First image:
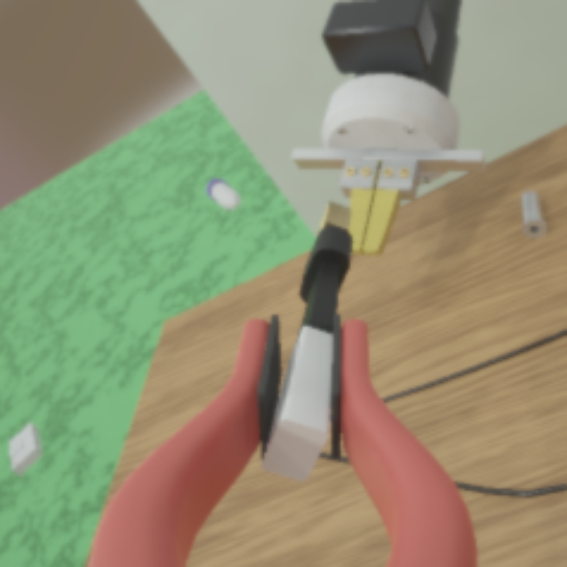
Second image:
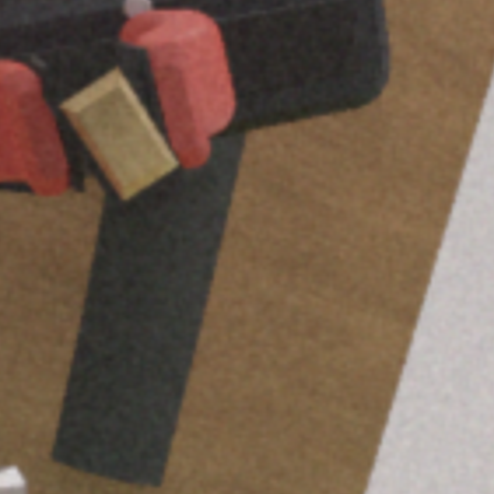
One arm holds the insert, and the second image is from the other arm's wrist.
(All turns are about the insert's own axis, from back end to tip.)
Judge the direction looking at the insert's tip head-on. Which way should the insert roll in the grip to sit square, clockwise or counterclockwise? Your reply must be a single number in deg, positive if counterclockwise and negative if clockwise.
-20
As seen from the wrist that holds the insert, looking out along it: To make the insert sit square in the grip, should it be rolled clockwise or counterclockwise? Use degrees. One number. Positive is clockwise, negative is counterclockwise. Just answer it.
-20
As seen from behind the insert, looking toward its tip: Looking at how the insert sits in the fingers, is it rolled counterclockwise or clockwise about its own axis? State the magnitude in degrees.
clockwise, 20°
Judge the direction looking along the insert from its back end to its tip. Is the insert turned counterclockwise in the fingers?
no
